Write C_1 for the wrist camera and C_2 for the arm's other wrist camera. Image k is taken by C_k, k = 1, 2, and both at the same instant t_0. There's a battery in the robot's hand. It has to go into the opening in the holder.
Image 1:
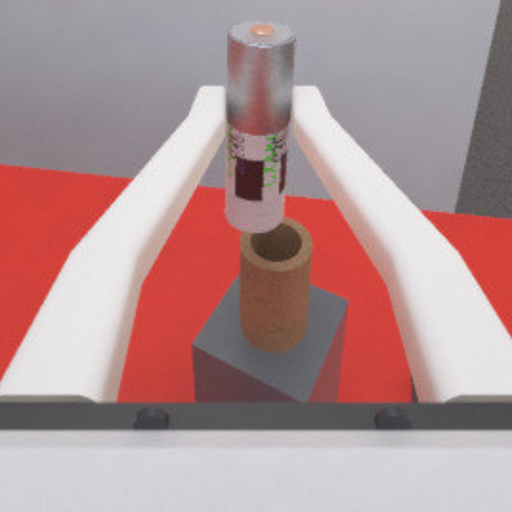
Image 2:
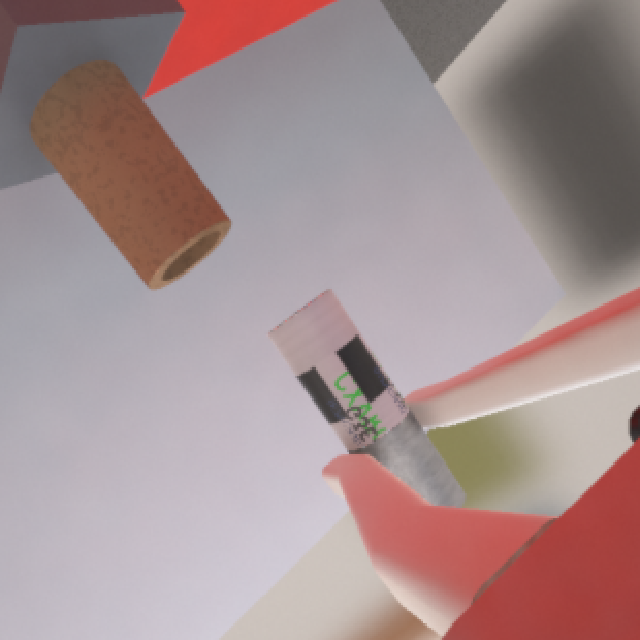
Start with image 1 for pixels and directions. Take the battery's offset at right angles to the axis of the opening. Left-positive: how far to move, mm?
-9 mm
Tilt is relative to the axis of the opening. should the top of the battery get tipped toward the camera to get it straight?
yes
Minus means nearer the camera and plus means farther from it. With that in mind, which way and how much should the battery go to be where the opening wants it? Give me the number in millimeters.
+18 mm
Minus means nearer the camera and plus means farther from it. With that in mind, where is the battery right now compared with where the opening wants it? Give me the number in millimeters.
-18 mm
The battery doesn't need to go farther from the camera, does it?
Yes, it does.
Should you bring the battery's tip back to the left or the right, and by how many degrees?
The right, 2°
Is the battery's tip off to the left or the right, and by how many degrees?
The left, 2°
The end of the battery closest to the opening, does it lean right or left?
It leans left.
